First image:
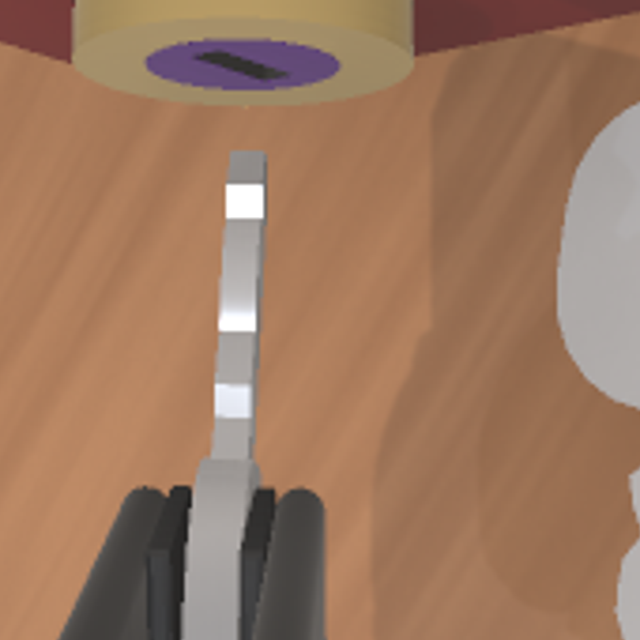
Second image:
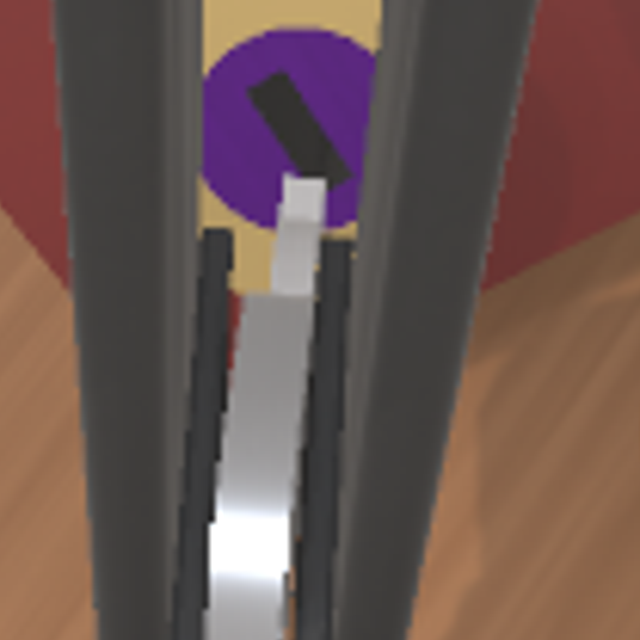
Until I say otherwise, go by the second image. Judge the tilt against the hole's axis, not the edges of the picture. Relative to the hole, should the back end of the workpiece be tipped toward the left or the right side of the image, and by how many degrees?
Toward the right side, 2 degrees
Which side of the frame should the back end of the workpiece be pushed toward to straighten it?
Right
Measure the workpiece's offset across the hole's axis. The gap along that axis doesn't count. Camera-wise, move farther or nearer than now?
Nearer
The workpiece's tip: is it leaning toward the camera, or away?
away
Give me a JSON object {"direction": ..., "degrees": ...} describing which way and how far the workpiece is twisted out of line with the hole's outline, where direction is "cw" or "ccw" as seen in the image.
{"direction": "cw", "degrees": 36}
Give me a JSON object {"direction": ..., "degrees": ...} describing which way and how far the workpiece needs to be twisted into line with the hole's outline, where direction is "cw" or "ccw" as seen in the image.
{"direction": "ccw", "degrees": 36}
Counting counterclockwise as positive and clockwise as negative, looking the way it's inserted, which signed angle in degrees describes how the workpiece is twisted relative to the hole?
-36°
